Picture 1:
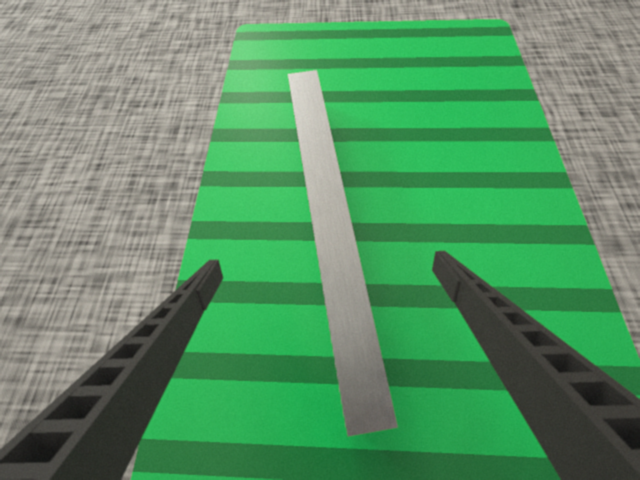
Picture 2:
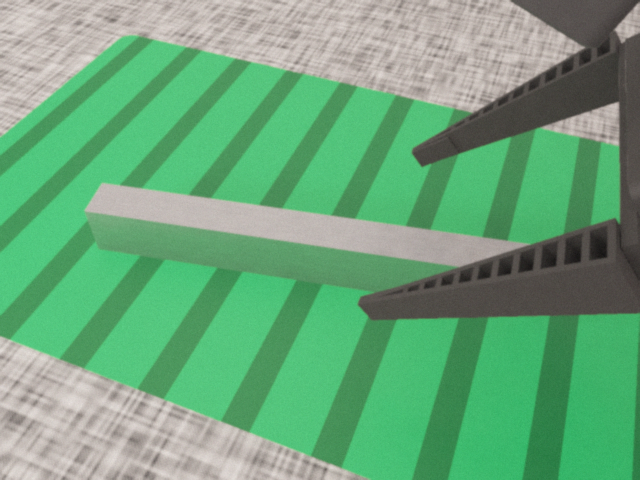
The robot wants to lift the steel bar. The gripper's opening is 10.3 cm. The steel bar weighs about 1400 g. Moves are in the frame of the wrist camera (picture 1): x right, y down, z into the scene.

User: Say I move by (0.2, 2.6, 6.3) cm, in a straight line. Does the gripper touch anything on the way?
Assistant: Yes

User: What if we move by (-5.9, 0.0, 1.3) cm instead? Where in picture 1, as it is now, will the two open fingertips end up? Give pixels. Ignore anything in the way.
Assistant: (121, 266) and (311, 258)

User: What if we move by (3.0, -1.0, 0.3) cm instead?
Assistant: (284, 248) and (491, 240)

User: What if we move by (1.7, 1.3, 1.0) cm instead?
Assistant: (260, 291) and (456, 284)

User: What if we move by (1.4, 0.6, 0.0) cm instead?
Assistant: (250, 281) and (462, 273)

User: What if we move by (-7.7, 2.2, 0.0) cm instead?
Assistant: (64, 312) and (273, 305)

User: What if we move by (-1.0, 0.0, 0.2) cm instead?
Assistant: (203, 268) and (411, 260)

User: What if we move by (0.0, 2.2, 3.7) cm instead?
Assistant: (243, 297) and (407, 292)

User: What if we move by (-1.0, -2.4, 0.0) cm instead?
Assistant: (200, 219) and (411, 211)
